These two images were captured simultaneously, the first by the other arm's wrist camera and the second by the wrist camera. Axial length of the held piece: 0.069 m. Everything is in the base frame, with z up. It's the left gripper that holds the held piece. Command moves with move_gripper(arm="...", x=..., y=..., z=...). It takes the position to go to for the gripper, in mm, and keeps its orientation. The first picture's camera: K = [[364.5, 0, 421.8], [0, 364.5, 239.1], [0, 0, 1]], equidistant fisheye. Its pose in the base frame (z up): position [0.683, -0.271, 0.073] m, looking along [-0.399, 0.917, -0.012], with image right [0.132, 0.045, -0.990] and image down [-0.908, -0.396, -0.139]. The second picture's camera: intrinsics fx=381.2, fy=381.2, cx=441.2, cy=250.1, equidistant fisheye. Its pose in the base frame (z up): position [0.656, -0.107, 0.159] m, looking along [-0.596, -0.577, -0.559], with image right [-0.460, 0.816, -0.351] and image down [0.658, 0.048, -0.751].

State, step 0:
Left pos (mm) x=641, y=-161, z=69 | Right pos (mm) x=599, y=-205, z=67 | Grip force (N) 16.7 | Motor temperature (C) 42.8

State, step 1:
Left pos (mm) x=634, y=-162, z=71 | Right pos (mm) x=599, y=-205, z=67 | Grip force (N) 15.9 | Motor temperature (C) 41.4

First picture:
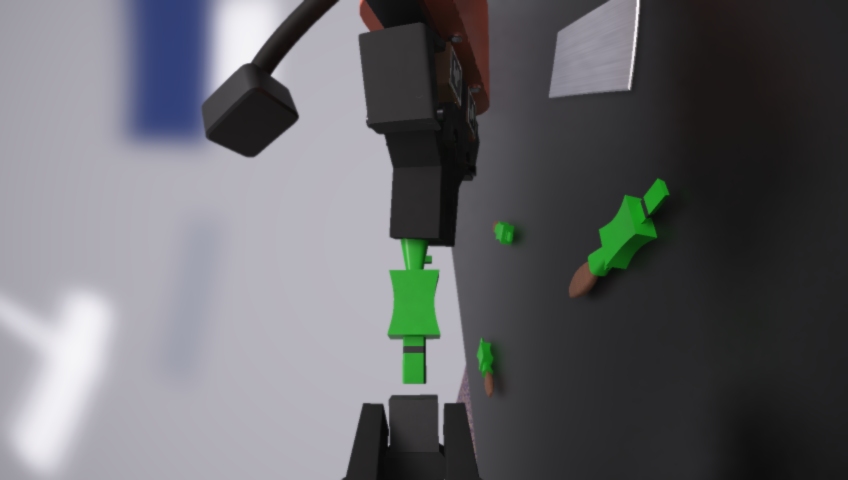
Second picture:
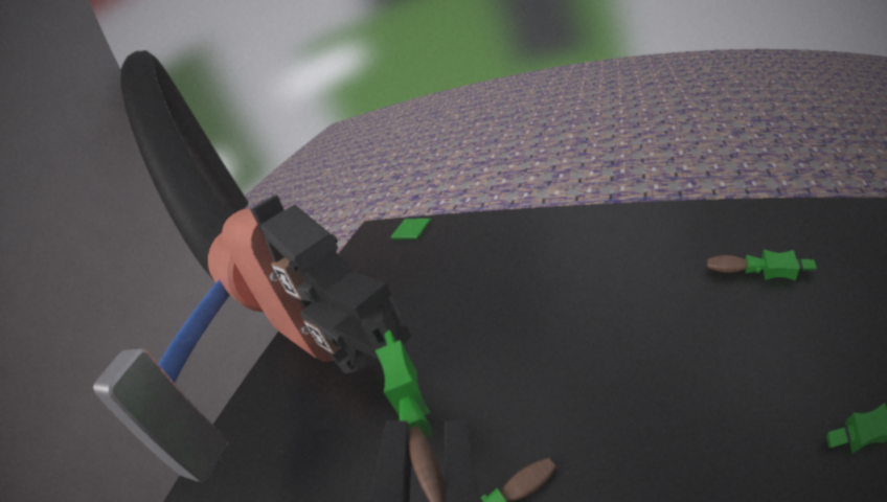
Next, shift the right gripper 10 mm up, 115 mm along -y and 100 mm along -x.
move_gripper(arm="right", x=499, y=-320, z=77)
